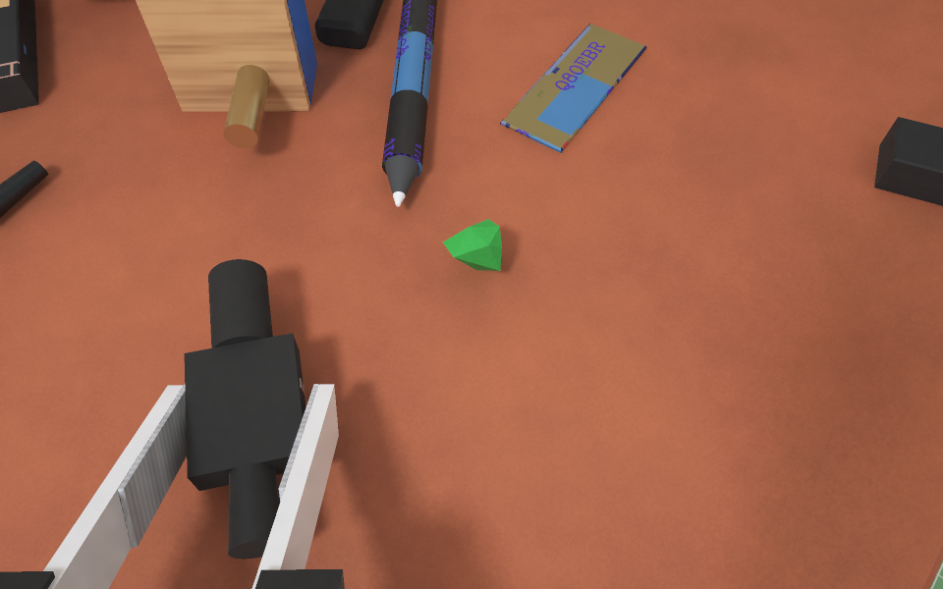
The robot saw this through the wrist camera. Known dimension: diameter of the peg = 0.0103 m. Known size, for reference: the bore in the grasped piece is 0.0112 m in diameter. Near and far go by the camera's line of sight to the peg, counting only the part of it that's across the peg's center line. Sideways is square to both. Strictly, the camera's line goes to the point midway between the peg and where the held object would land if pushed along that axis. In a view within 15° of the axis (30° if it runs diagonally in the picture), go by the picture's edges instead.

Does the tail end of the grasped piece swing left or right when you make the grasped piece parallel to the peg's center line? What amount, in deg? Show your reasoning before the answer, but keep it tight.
Leading end at (237, 275)
50 mm back along its center line: (250, 445)
If it were straight, that would be at (204, 450)
The difference has a component of 43.6 px right
At about 4.4 px/mm, that's 43.6 / 4.4 = 9.9 mm
Its tail end leans asin(9.9 / 50) = 11° that way, so its leading end points left
Answer: left, 11°
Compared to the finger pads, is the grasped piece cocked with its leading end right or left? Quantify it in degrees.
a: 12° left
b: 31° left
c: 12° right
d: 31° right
a
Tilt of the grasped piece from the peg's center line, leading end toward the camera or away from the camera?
away
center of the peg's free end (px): (240, 136)
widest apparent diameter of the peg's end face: 35 px
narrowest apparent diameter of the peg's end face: 23 px
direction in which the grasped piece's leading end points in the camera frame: [-0.22, -0.82, 0.53]
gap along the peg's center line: 51.6 mm
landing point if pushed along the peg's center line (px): (264, 137)
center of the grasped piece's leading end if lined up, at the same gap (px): (211, 275)
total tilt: 12°
